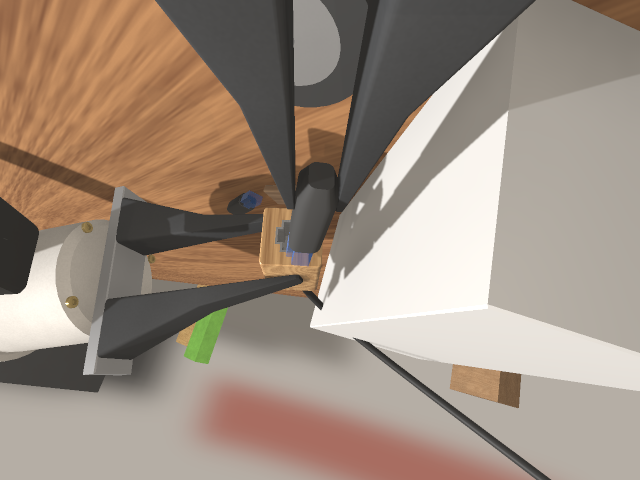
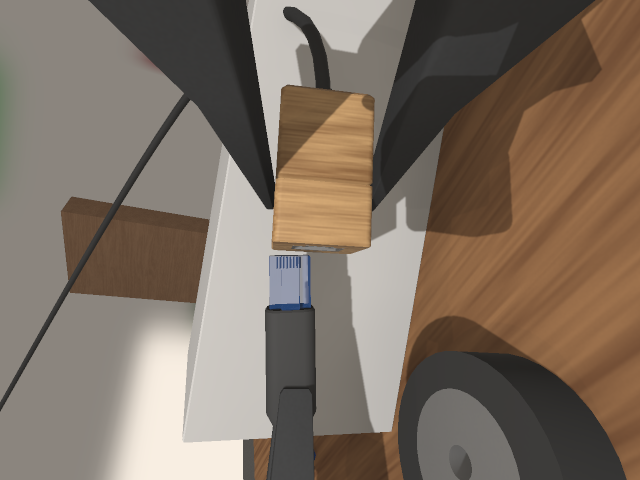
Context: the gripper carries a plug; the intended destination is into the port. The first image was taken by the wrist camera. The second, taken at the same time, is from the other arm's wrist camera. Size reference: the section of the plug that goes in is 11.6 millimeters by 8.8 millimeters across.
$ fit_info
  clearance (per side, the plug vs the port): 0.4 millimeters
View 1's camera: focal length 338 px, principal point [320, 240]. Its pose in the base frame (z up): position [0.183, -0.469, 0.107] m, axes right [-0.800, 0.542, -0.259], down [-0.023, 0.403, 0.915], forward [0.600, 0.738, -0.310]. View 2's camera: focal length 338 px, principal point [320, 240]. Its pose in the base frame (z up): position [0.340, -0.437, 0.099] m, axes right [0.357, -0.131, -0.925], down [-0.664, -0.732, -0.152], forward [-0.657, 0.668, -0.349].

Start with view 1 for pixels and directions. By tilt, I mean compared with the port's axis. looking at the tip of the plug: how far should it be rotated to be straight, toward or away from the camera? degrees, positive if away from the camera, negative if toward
+4°

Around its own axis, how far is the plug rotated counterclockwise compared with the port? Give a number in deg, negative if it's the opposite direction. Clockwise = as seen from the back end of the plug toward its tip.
0

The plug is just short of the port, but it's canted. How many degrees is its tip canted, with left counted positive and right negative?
+6°

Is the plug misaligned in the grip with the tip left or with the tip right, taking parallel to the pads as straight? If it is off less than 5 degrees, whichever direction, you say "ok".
Left

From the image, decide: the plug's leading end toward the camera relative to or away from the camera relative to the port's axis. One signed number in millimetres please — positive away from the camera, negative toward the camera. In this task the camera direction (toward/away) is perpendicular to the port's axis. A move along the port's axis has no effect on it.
-7.8

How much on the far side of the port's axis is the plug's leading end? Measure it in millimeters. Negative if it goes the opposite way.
-7.8
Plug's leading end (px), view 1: [300, 252]
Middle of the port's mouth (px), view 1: [292, 236]
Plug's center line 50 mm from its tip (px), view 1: [321, 176]
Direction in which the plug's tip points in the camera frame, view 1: [-0.16, 0.43, 0.89]
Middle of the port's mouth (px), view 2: [316, 248]
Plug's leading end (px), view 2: [289, 255]
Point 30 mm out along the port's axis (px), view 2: [311, 357]
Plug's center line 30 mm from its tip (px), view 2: [290, 358]
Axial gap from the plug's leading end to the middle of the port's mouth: 2.0 mm
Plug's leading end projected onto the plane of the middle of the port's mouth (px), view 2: [289, 248]
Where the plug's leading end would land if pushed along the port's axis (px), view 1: [300, 253]
